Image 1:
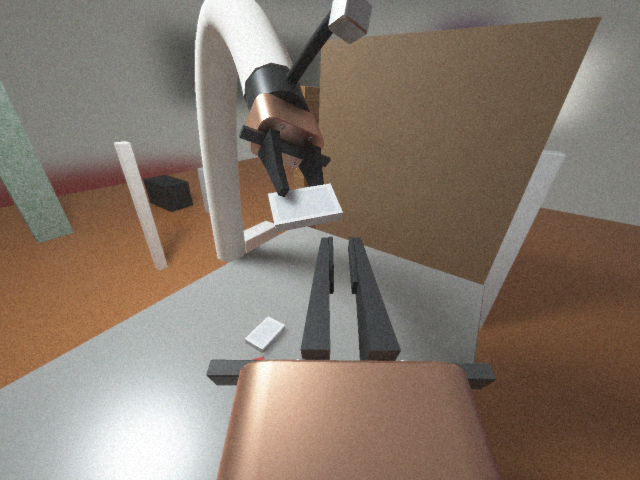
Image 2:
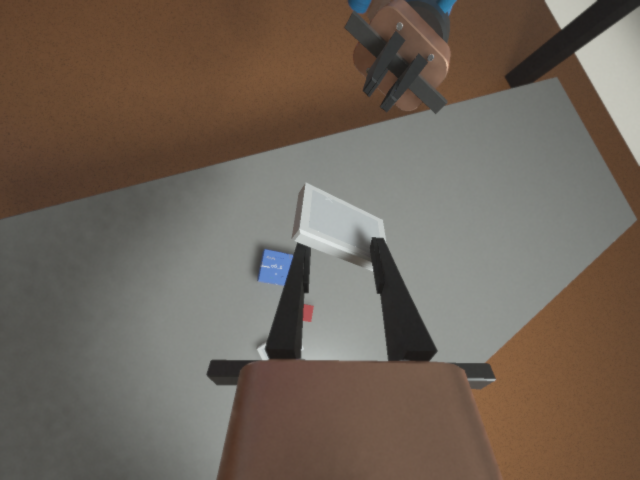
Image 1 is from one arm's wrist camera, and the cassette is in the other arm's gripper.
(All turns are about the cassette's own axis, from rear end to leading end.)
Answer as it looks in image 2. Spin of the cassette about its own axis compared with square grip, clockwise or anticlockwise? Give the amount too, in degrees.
30.7° clockwise
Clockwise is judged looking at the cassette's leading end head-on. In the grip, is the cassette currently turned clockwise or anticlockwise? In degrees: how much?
30.7° anticlockwise
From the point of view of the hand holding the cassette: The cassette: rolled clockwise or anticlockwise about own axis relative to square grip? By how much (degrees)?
30.7° clockwise
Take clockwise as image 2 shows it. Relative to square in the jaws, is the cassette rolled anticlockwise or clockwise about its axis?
Clockwise
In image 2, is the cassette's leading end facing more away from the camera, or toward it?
Away
